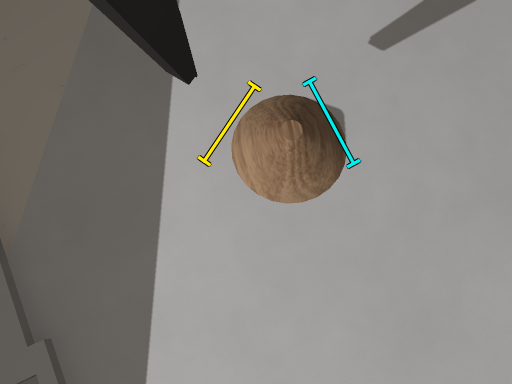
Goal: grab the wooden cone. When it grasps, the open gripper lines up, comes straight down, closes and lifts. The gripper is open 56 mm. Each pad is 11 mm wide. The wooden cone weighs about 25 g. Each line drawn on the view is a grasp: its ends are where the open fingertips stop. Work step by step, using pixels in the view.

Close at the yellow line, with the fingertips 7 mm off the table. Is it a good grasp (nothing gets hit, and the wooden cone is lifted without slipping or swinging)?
Open fingertips: (204, 161) and (254, 86)
Way in: clear.
Between the pads: nothing. They close 4 mm short of it.
Answer: No
